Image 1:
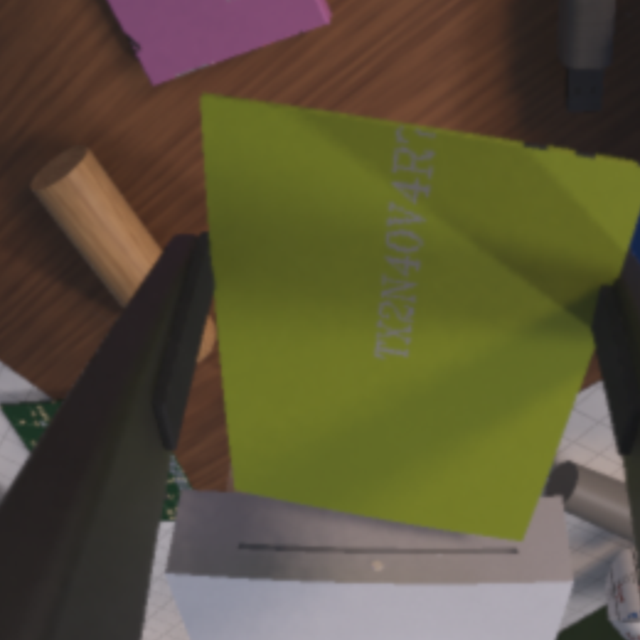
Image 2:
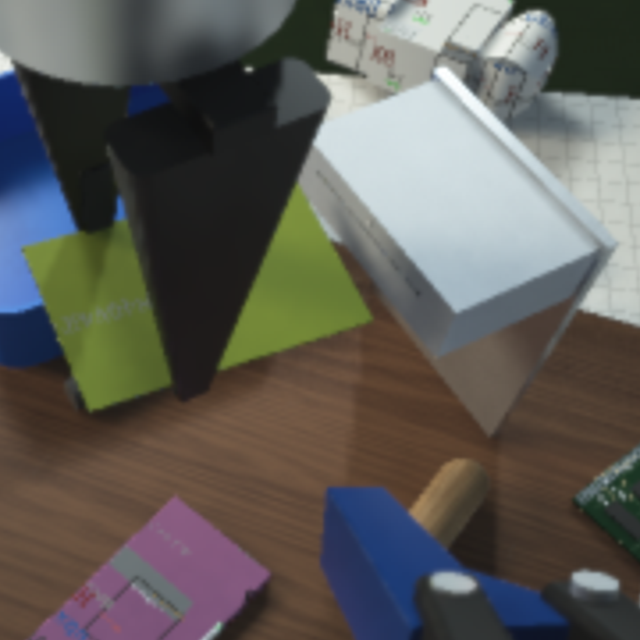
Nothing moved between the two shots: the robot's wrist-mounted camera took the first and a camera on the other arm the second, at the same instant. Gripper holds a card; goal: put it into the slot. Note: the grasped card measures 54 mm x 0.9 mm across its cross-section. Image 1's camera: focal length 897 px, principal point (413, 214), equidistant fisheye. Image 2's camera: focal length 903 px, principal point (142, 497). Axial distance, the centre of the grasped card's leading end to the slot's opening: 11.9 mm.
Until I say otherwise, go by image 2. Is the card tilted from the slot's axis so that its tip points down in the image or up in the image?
down

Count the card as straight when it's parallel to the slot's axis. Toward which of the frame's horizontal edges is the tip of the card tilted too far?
Toward the bottom edge

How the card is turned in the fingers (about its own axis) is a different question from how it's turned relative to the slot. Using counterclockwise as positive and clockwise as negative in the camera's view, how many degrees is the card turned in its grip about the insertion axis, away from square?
-9°

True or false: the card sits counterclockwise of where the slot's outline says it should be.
False.

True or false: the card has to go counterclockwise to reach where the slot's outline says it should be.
True.

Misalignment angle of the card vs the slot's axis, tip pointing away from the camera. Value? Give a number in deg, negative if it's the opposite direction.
+1

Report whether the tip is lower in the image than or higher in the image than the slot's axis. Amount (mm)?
0.2 mm higher

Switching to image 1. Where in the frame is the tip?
(377, 517)

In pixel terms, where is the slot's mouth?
(377, 550)

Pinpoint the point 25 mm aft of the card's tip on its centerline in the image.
(387, 439)

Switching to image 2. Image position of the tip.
(331, 245)

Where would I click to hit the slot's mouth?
(366, 231)

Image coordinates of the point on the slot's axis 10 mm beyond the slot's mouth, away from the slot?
(337, 243)

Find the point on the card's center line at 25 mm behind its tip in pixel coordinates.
(255, 267)

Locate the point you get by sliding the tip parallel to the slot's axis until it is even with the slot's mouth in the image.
(366, 230)

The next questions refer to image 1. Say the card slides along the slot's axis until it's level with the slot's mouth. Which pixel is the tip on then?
(378, 551)

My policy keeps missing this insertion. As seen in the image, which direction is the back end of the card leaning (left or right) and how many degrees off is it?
Right, 4 degrees

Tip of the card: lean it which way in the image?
Right
